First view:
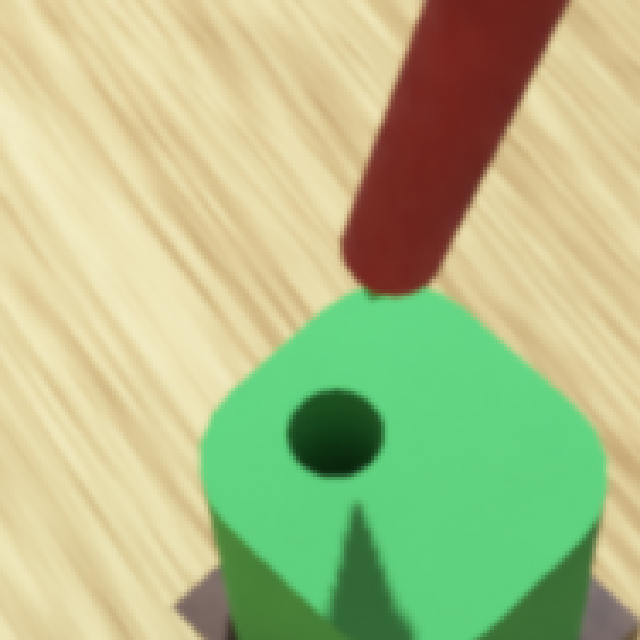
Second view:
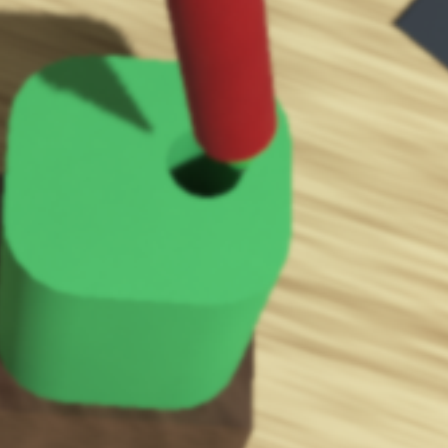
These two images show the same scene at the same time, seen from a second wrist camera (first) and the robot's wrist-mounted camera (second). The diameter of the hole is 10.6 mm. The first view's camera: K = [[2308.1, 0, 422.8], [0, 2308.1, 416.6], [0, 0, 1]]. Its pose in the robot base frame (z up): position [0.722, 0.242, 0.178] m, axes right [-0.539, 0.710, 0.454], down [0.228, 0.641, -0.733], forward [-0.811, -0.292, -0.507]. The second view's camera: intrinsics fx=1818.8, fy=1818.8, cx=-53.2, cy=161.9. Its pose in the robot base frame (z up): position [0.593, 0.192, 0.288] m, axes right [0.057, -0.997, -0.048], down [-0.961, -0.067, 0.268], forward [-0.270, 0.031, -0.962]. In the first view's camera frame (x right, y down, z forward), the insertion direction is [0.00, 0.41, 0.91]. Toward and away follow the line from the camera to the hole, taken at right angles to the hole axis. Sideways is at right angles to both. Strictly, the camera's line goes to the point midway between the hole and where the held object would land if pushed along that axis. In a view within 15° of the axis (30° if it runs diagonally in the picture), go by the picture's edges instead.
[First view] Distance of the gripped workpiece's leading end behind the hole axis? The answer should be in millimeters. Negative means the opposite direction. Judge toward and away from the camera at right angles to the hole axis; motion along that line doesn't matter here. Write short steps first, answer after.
The first view: leading end at [372, 296], hole at [335, 433]
The second view: leading end at [241, 169], hole at [205, 162]
Let g be the gap along the axis, d the offset away from the first view's camera, and s the offset to the right in the first view
s ≈ 4.7 mm
In the first view it looks 13.6 mm out along the axis: 0.41 g + 0.91 d - 0.02 s = 13.6
In the second view it looks 0.6 mm out along the axis: 0.43 g - 0.4 d - 0.81 s = 0.6
Solving: g = 17.1 mm, d = 7.4 mm
=> 7.4
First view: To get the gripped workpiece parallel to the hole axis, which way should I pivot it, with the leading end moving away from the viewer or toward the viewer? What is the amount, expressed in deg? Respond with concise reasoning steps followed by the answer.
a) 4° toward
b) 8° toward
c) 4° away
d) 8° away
Leading end at [372, 296]
50 mm back along its center line: [458, 89]
If it were straight, that would be at [360, 14]
The difference has a component of 73.1 px toward the viewer
At about 10.35 px/mm, that's 73.1 / 10.35 = 7.1 mm
Its back end leans asin(7.1 / 50) = 8° that way, so its leading end points away from the viewer
=> b
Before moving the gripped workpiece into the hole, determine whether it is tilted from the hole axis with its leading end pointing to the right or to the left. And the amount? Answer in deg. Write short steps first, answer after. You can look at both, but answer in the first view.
Leading end at [372, 296]
50 mm back along its center line: [458, 89]
If it were straight, that would be at [360, 14]
The difference has a component of 92.7 px to the right
At about 12.24 px/mm, that's 92.7 / 12.24 = 7.6 mm
Its back end leans asin(7.6 / 50) = 9° that way, so its leading end points to the left
=> left, 9°
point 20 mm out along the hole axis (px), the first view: [328, 351]
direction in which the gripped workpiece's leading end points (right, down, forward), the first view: [-0.16, 0.29, 0.94]
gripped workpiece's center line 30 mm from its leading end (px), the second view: [224, 62]
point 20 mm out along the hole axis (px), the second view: [226, 97]
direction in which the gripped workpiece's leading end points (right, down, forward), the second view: [0.21, 0.40, 0.89]
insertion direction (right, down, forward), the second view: [0.00, 0.41, 0.91]
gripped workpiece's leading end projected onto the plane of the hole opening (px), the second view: [223, 221]
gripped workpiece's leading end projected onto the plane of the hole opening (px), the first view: [375, 368]
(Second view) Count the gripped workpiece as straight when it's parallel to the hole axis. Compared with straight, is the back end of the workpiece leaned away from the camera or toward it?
Toward the camera
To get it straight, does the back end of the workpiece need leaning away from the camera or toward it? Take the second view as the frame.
Away from the camera
